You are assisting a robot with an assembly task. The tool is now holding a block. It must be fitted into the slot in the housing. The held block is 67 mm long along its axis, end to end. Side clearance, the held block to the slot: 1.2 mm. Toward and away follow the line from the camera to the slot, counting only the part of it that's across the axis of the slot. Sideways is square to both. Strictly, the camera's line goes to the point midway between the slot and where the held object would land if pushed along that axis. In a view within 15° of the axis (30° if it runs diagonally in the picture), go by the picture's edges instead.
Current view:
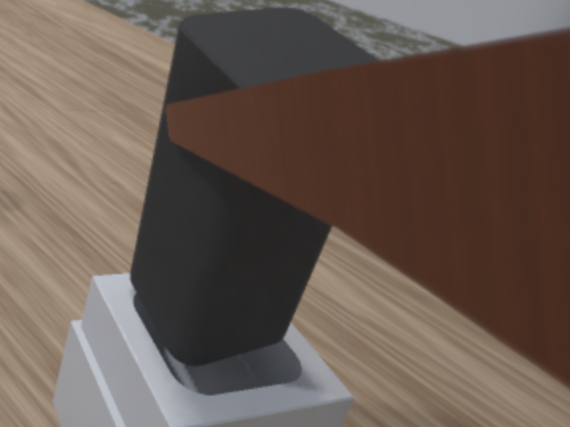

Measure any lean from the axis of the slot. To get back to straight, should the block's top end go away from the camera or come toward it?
Away
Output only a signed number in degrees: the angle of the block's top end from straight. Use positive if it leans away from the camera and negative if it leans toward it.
-11
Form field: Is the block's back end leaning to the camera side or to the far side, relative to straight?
The back end leans 11° to the camera side.
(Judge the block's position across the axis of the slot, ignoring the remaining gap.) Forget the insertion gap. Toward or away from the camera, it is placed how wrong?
Too far away from the camera
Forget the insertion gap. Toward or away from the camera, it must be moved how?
Toward the camera
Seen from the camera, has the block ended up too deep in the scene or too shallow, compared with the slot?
Too deep
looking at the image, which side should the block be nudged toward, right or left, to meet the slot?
right
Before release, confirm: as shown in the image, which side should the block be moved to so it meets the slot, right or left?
Right
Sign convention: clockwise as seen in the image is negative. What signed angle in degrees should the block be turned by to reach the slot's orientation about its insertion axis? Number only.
-3
